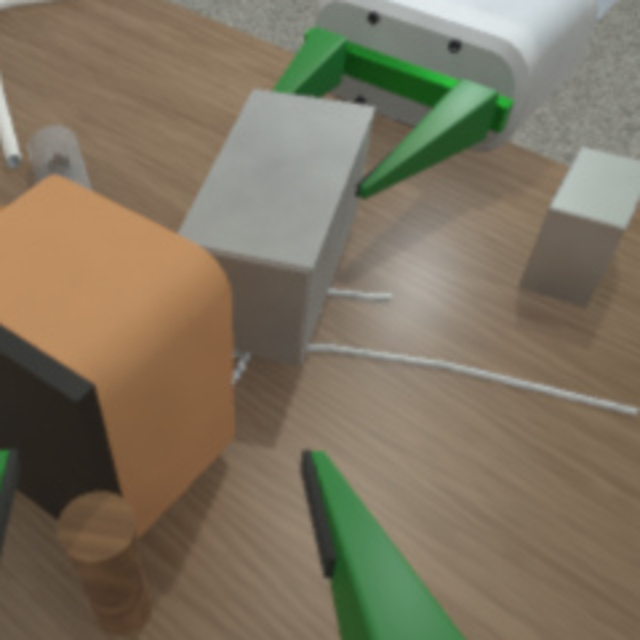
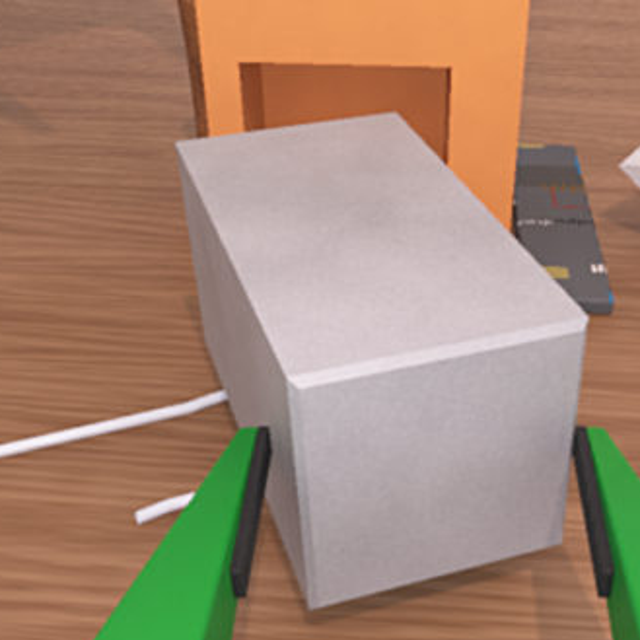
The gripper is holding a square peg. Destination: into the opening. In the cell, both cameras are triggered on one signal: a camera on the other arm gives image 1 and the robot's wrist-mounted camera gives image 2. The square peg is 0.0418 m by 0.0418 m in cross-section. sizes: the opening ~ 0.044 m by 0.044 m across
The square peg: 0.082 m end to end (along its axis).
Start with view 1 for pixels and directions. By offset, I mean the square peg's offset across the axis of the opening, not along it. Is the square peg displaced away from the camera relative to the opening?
No

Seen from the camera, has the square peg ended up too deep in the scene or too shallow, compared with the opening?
Too shallow

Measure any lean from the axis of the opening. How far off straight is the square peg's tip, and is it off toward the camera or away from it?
11°, toward the camera

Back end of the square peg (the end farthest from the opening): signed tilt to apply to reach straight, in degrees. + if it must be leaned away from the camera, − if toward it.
-11°

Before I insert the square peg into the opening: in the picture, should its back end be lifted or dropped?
Dropped

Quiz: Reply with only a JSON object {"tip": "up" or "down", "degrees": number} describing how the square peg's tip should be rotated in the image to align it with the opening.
{"tip": "up", "degrees": 17}

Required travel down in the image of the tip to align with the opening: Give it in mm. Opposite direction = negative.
-7

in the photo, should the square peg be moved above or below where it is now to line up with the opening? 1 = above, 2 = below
1

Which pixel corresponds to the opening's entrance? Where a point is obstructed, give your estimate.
[156, 353]

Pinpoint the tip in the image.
[239, 308]

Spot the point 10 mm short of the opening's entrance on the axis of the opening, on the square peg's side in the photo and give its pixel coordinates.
[177, 333]

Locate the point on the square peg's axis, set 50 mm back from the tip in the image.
[284, 206]

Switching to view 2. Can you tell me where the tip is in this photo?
[295, 228]

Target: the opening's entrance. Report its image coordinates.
[347, 166]

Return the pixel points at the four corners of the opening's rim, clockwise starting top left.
[238, 61], [451, 67], [443, 259], [254, 255]

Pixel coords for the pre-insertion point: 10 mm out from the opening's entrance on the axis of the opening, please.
[344, 185]

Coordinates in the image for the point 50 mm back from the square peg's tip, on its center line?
[374, 359]

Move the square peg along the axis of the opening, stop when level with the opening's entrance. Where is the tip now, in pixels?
[308, 166]

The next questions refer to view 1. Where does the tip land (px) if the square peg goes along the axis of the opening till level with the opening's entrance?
[178, 367]
